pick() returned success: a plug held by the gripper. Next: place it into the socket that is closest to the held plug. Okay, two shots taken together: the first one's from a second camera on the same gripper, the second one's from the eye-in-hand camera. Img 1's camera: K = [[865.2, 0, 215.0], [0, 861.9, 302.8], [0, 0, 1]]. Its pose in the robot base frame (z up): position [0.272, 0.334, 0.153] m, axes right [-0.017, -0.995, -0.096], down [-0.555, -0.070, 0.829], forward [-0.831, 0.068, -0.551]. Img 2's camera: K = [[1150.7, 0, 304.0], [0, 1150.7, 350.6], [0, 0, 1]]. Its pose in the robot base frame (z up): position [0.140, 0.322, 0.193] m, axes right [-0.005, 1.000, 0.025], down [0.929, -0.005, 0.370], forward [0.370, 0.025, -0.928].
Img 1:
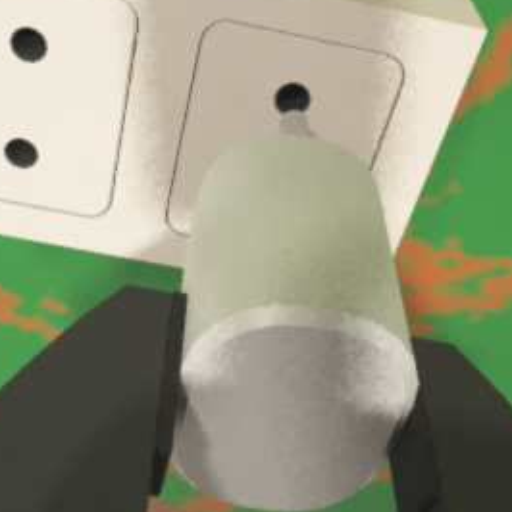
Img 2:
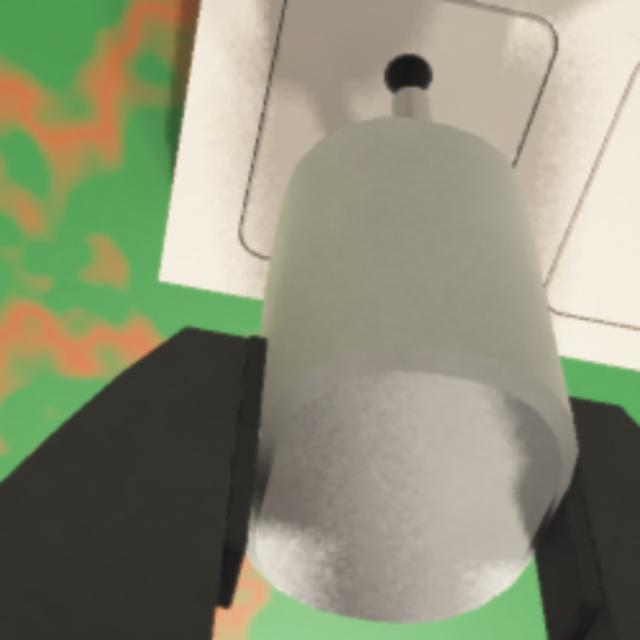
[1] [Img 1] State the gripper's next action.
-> It's lined up and straight, so guide it straight in.

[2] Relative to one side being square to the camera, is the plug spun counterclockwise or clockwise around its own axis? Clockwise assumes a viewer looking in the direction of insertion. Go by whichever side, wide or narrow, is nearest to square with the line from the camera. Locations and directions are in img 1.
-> clockwise
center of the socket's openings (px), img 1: (277,152)
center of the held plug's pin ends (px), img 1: (278,175)
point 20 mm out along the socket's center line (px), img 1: (279,220)
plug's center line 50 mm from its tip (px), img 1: (286,405)
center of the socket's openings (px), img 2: (388,146)
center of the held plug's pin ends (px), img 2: (389,174)
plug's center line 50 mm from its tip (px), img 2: (401,480)
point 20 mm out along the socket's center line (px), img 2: (391,237)
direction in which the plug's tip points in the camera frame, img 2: [0.04, -0.63, 0.78]
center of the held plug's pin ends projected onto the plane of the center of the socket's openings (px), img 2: (388,145)
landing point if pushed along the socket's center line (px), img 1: (277,153)
